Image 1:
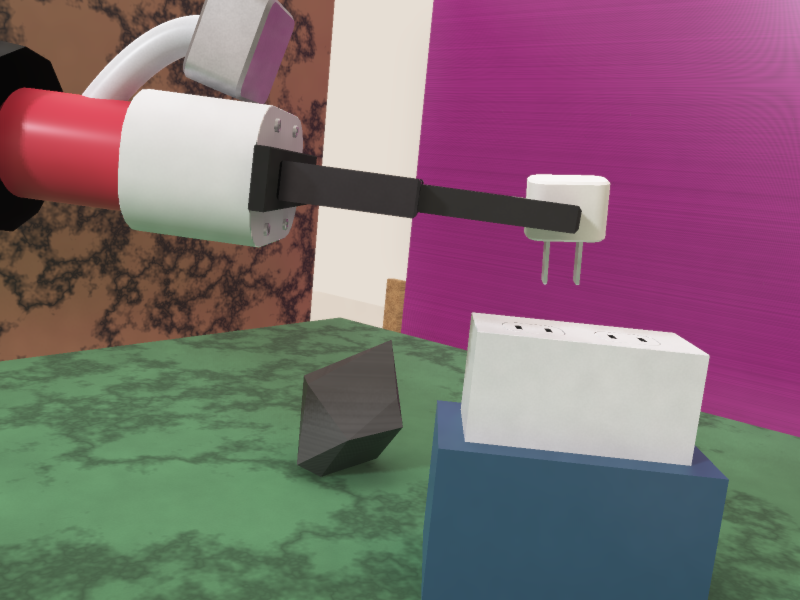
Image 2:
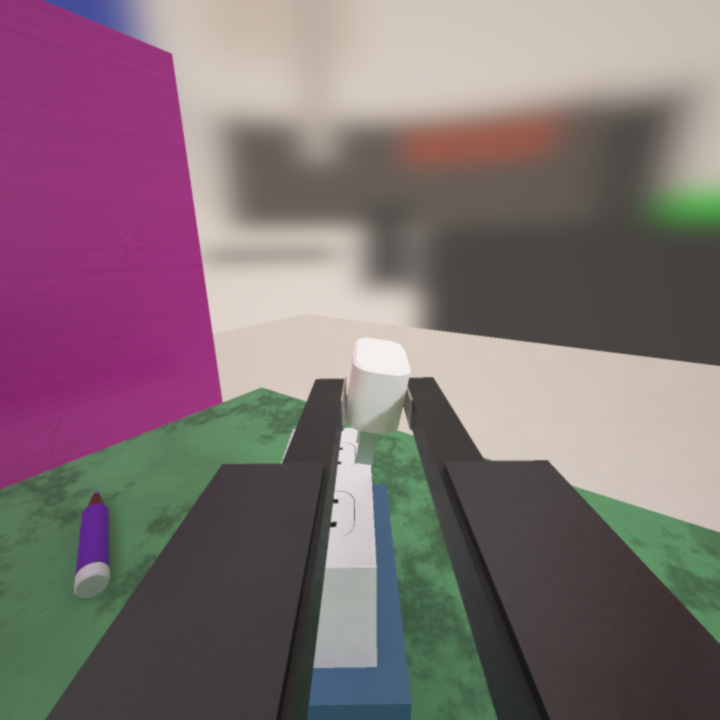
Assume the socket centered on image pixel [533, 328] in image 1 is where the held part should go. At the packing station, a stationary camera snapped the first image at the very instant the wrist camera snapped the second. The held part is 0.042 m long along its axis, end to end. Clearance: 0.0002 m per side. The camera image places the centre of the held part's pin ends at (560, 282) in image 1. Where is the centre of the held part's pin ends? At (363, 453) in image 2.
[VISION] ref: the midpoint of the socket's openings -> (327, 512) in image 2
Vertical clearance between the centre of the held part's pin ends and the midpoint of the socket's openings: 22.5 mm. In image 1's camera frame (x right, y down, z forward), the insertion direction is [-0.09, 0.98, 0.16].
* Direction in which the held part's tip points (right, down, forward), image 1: [-0.01, 0.95, 0.31]
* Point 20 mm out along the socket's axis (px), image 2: (325, 468)
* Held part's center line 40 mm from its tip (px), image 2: (380, 358)
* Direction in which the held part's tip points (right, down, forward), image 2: [-0.14, 0.92, 0.37]
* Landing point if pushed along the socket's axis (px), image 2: (364, 501)
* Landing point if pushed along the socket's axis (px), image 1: (552, 337)
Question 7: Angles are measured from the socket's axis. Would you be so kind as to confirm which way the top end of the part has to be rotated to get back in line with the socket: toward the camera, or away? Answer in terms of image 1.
Away
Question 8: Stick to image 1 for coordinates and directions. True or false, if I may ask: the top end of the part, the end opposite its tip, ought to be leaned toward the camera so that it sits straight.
False
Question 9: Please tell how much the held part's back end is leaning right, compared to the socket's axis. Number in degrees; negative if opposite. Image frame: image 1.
-3
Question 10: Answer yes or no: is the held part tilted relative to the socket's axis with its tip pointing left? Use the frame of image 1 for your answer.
No
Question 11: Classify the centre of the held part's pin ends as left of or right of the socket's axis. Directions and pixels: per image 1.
Right
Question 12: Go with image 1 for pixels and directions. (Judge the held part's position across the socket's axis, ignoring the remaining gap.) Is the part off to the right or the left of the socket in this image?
The right
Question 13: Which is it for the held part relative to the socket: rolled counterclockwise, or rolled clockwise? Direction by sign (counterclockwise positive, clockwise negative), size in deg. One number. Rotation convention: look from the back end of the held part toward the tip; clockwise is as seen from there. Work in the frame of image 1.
0
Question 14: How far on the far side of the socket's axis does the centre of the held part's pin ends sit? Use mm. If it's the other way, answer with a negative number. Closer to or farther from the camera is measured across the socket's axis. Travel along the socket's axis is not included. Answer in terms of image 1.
-13.1
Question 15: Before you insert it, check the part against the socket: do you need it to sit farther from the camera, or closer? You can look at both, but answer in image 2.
Closer
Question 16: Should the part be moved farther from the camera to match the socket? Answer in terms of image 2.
No
